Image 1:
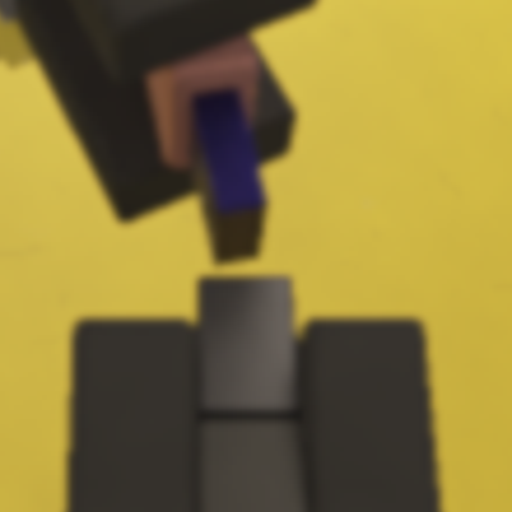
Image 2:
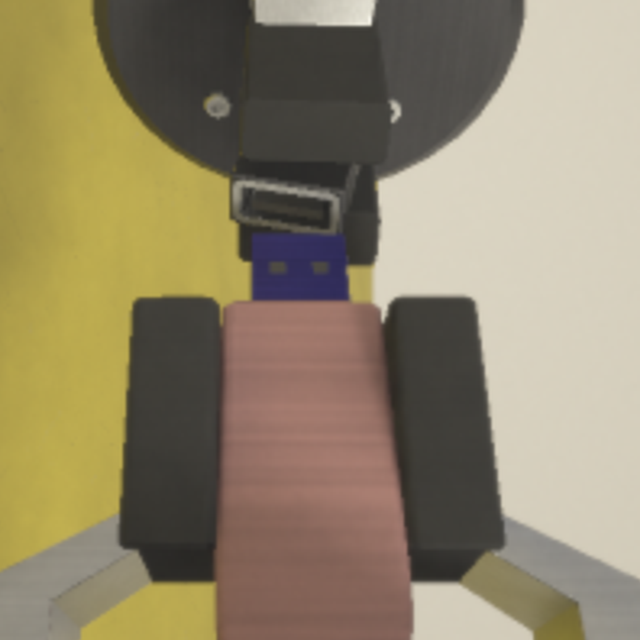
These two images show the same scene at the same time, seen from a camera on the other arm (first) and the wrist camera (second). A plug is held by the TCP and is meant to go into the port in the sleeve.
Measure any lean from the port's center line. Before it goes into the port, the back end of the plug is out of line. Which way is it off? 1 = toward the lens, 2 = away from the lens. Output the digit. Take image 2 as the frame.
2

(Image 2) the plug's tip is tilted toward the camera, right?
yes

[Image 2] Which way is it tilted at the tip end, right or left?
left

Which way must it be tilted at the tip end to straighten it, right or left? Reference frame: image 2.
right

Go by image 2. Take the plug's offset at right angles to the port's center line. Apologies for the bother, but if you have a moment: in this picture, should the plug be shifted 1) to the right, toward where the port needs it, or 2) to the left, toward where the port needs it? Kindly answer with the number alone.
2

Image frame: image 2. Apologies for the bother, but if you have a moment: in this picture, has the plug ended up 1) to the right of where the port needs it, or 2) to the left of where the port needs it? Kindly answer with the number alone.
1
